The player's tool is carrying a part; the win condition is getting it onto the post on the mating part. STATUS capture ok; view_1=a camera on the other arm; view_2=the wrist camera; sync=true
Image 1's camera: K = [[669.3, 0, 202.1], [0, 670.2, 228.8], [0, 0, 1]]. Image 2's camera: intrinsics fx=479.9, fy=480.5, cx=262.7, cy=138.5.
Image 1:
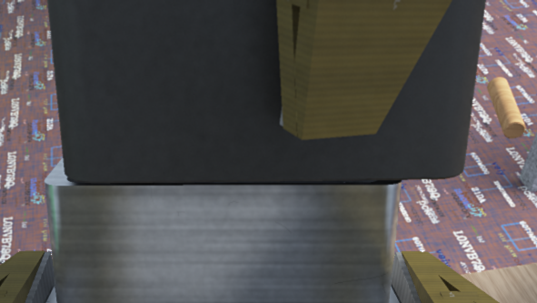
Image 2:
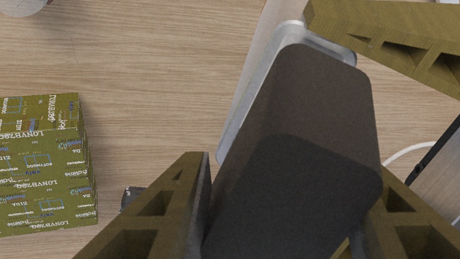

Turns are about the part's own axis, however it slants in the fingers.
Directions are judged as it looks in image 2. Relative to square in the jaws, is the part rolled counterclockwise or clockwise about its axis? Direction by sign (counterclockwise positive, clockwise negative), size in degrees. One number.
-25.0
